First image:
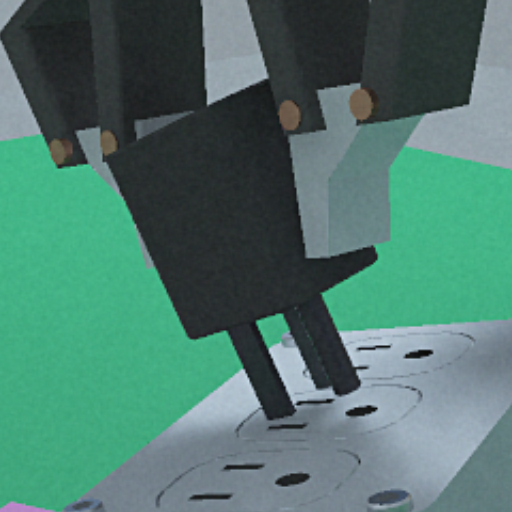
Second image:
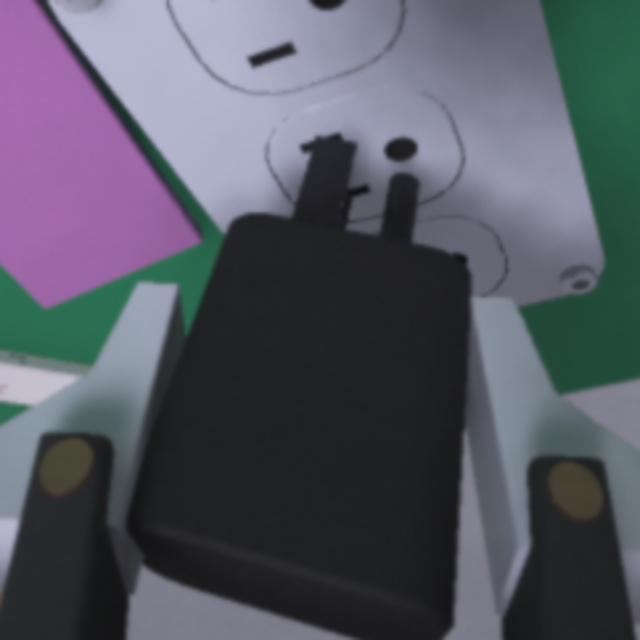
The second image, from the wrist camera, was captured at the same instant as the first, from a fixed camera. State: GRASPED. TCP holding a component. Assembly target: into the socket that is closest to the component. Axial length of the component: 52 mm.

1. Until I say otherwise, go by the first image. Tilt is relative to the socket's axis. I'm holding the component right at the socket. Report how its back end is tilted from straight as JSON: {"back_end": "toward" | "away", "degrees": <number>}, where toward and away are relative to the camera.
{"back_end": "away", "degrees": 7}

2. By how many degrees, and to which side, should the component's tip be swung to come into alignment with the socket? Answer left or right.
14 degrees, left
